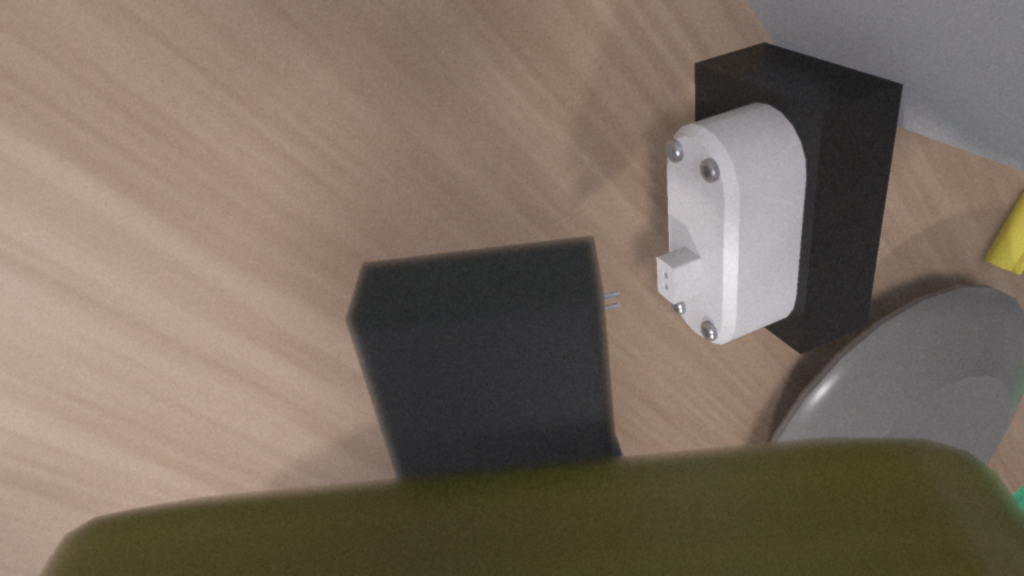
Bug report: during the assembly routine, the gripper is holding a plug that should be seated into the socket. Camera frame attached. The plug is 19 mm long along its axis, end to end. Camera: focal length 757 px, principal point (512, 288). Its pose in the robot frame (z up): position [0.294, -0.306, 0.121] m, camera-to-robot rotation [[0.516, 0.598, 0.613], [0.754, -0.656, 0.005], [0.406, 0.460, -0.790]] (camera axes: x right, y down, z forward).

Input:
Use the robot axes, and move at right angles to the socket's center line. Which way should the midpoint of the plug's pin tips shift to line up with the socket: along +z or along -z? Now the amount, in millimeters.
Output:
-z, 2 mm

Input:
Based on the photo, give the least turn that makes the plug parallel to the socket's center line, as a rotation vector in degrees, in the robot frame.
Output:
[-9, 4, 2]

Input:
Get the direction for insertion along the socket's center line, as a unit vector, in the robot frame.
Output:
[0.43, 0.90, 0.00]
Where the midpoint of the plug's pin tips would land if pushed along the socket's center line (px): (670, 278)
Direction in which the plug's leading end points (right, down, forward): [0.96, -0.22, 0.15]
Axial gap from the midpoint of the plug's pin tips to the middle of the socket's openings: 11 mm

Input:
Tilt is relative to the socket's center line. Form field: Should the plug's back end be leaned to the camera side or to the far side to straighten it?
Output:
The back end should be leaned 6° to the camera side.

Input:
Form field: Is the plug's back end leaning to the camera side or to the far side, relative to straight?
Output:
The back end leans 6° to the far side.
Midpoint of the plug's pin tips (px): (618, 298)

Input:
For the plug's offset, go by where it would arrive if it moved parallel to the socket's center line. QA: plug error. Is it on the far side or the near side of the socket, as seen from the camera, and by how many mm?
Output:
Near side, 2 mm

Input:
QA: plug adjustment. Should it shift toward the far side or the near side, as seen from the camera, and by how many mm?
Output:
Far side, 2 mm
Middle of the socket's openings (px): (665, 280)

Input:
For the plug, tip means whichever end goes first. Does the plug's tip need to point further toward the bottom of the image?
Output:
No

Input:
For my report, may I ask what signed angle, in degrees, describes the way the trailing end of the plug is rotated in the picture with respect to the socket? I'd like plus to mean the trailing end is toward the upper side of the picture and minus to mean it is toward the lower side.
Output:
+8°

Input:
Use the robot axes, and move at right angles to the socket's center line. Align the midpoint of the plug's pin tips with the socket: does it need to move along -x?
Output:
No
